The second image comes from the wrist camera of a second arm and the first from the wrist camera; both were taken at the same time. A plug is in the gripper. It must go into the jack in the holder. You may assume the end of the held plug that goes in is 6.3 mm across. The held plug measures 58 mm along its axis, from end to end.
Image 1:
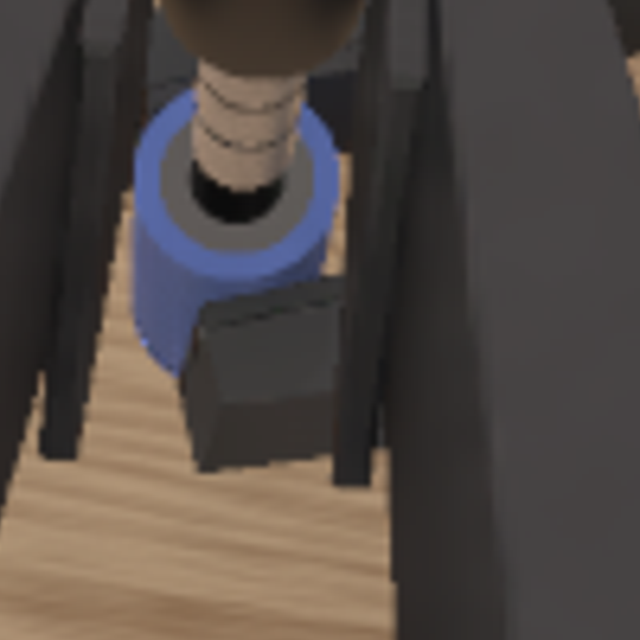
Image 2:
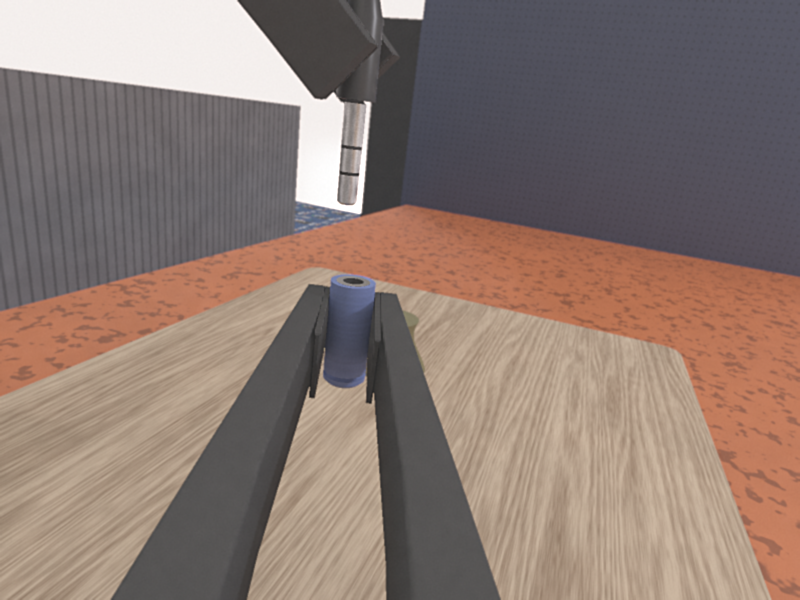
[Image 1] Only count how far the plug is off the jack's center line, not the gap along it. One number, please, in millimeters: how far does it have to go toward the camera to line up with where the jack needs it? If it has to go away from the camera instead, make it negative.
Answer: -4.7 mm

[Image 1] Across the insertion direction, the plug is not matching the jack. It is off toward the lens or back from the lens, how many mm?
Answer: Toward the lens, 4.7 mm.

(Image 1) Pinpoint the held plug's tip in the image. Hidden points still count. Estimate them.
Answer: [243, 143]

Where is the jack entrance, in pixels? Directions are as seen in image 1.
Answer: [237, 178]

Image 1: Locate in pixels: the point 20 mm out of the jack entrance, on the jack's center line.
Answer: [247, 89]

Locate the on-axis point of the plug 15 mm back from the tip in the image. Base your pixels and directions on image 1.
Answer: [252, 68]

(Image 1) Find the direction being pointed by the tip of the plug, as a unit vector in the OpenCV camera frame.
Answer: [-0.13, 0.40, 0.91]

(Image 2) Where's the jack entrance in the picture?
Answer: [353, 281]

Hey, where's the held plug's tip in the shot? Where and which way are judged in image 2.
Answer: [346, 204]

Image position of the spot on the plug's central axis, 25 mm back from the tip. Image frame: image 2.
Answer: [354, 118]

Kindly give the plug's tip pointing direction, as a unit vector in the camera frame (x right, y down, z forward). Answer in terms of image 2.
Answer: [-0.12, 0.94, 0.33]

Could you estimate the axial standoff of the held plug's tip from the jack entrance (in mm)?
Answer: 23.7

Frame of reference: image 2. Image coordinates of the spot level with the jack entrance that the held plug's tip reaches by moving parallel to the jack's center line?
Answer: [339, 278]

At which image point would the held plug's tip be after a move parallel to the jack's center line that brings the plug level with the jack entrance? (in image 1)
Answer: [231, 244]
